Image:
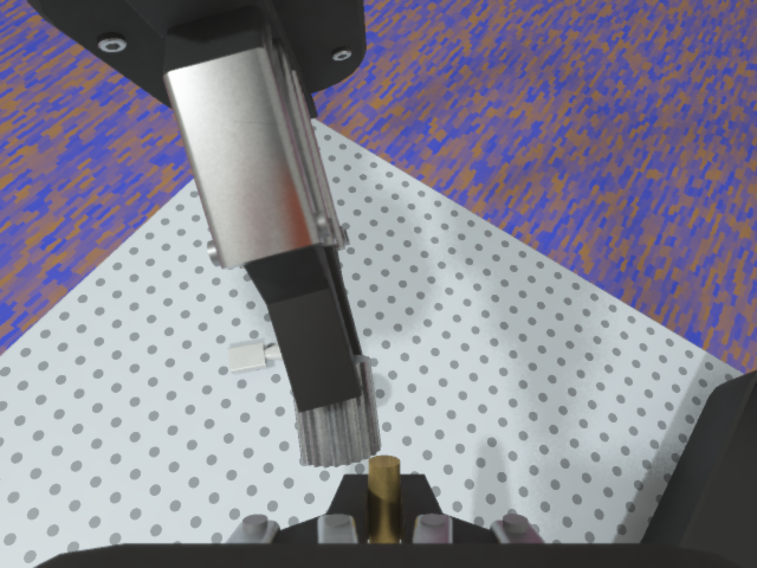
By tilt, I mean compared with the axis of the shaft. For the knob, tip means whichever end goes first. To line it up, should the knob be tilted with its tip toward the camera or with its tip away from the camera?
Tilt it 2° with its tip away from the camera.
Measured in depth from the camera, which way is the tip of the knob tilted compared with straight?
Toward the camera
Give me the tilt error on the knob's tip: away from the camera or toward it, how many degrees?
Toward the camera, 2°
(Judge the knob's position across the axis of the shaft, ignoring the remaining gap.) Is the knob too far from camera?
No
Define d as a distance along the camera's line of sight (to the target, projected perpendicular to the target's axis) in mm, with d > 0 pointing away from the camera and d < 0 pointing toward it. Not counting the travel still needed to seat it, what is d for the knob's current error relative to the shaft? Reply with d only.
-2
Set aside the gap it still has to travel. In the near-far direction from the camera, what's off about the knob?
It's too near the camera.
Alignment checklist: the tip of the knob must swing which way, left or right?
left
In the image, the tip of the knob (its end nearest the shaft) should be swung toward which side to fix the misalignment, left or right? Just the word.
left
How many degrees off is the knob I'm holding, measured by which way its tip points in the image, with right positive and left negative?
7°
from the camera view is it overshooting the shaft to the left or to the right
to the left
